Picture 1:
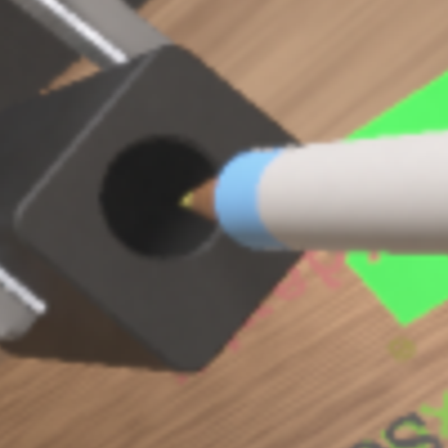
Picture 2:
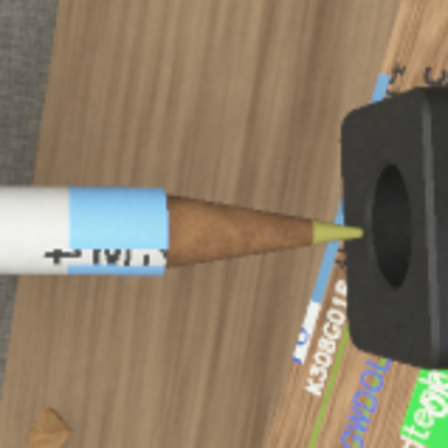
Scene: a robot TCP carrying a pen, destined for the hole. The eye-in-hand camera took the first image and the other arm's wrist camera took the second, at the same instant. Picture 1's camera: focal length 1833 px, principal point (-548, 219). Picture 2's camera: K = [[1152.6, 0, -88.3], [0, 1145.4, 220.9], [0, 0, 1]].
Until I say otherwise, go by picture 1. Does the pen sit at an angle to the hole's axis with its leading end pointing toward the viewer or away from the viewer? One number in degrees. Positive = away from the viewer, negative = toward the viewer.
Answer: 1
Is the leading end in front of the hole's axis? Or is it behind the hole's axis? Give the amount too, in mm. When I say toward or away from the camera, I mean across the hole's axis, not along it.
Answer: 1.5 mm behind
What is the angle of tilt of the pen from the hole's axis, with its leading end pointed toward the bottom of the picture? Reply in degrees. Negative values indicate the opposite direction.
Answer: -3
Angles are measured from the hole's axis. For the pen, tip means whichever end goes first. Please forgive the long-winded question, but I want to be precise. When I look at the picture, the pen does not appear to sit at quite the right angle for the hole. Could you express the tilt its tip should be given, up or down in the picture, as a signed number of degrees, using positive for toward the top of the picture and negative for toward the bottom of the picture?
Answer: -3°
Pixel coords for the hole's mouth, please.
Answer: (165, 198)
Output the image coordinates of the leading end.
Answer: (186, 201)
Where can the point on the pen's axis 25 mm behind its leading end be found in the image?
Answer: (272, 199)
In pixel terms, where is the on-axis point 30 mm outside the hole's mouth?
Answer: (268, 181)
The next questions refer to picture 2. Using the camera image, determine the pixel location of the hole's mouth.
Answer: (387, 226)
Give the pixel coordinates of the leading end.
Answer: (360, 232)
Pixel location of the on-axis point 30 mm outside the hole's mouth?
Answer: (128, 234)
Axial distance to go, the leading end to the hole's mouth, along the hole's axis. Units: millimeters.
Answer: 2.6 mm
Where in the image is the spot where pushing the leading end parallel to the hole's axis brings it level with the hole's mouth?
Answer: (382, 232)
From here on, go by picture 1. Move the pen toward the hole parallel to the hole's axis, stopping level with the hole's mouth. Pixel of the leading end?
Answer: (179, 203)
